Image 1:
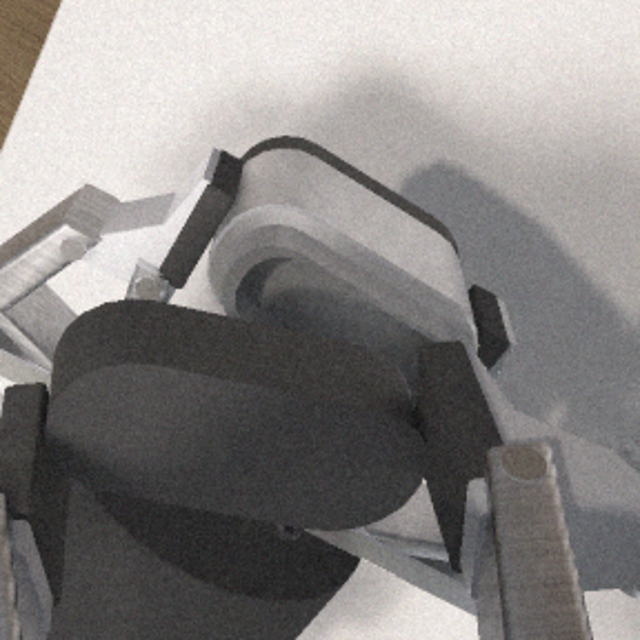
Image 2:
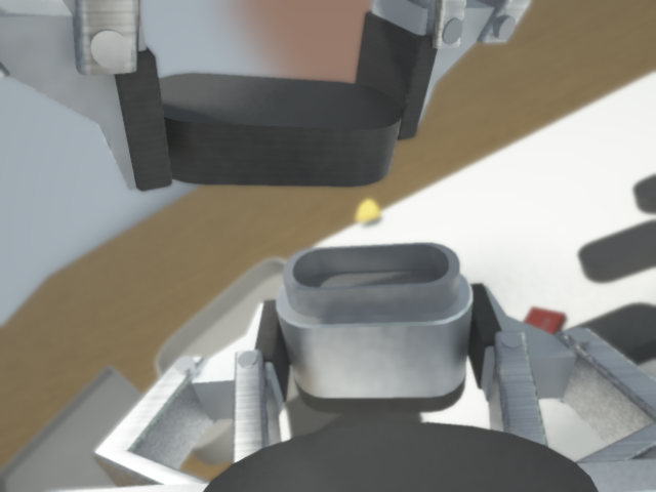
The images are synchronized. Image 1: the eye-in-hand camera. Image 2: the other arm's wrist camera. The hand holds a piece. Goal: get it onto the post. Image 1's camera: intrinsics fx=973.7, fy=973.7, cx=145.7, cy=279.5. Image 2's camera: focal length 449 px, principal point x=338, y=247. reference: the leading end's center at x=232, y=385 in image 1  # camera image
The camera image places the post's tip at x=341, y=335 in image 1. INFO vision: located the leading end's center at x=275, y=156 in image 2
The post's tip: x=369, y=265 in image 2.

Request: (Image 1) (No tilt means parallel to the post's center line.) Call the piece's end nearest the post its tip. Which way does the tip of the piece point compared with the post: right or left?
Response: Left
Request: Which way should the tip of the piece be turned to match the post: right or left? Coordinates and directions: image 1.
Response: Right
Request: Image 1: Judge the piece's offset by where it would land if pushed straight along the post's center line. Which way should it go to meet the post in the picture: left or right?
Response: Right
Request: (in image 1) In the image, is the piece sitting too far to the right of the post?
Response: No
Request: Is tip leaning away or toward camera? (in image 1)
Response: toward
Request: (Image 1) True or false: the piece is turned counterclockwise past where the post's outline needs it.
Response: True
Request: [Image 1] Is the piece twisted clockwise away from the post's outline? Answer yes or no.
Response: No
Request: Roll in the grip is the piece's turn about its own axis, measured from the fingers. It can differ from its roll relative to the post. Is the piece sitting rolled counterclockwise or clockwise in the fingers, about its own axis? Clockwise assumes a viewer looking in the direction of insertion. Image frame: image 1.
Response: clockwise
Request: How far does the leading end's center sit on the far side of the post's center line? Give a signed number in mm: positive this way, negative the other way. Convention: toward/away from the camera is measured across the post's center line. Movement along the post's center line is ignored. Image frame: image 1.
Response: -8.2
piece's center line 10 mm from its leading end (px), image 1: x=238, y=440
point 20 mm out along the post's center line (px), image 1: x=342, y=406
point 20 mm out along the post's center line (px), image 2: x=363, y=192
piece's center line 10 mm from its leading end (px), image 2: x=277, y=110
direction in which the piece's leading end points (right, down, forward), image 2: [-0.12, 0.76, 0.64]
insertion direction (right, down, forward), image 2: [0.11, 0.81, 0.58]
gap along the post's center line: 29.7 mm
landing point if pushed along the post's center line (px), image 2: x=298, y=269
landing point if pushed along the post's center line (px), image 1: x=249, y=282
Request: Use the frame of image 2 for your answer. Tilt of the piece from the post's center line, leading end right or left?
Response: left
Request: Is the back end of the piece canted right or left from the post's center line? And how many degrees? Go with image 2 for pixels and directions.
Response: 13° right
